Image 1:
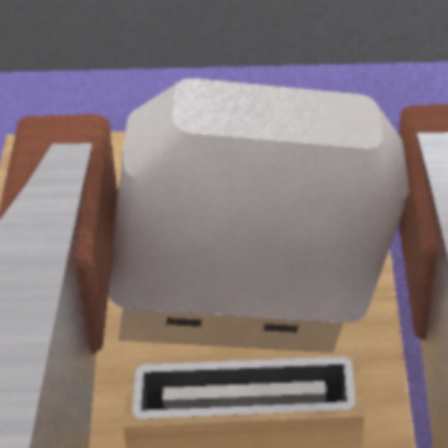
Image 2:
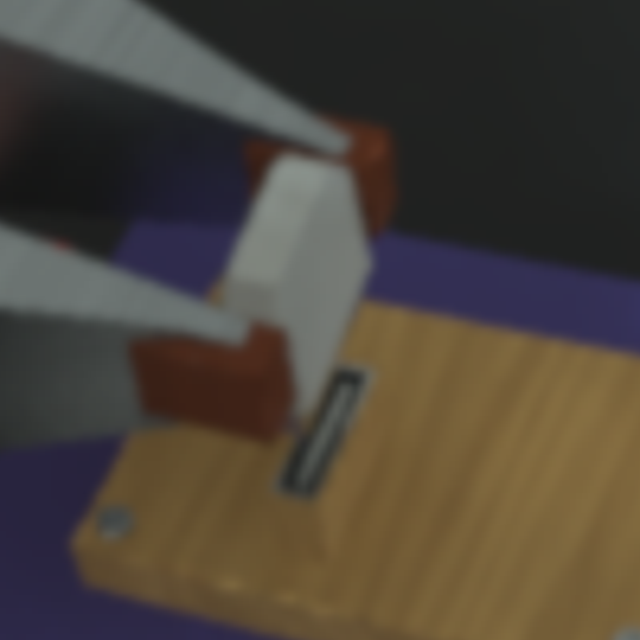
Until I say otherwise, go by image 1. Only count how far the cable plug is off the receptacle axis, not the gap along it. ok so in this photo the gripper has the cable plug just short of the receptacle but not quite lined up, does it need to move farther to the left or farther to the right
farther to the right
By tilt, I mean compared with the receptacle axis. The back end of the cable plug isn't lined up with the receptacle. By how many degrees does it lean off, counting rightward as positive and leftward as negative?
+9°
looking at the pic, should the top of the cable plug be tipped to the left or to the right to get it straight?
left
